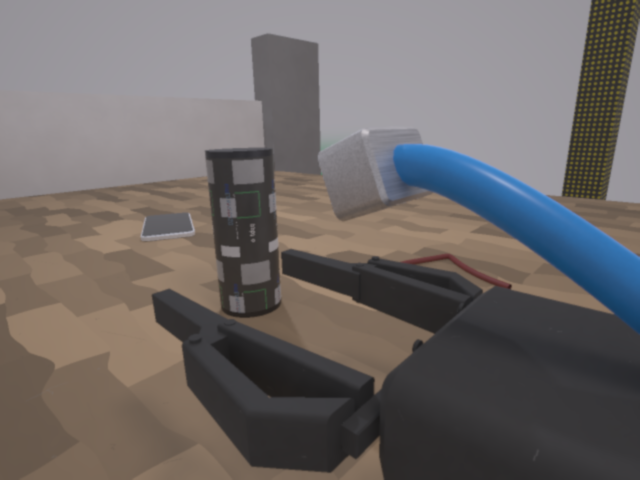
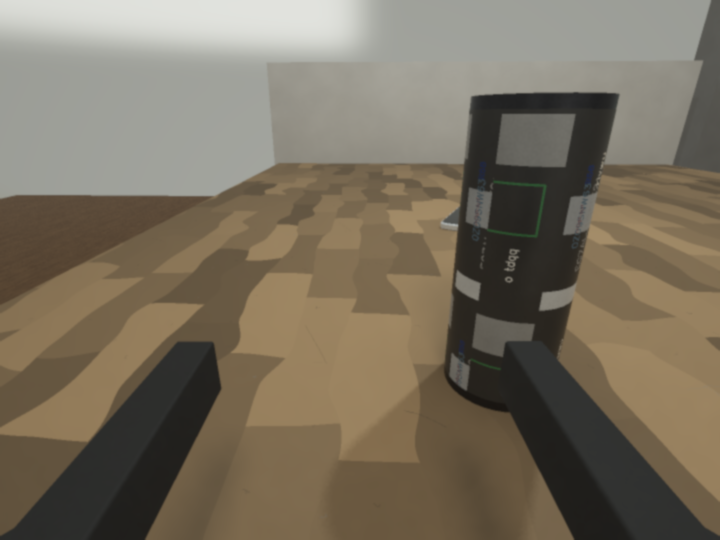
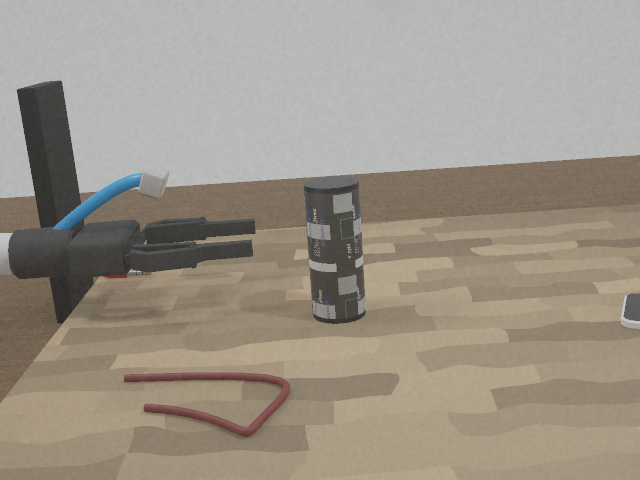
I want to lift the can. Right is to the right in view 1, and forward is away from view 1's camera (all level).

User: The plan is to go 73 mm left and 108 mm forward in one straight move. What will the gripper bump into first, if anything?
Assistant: The can
